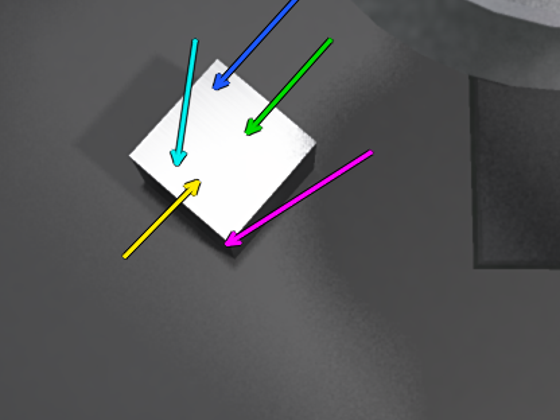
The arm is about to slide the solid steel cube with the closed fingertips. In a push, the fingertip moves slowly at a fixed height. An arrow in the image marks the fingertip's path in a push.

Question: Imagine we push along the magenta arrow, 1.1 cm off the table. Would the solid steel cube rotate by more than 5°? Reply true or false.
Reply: true
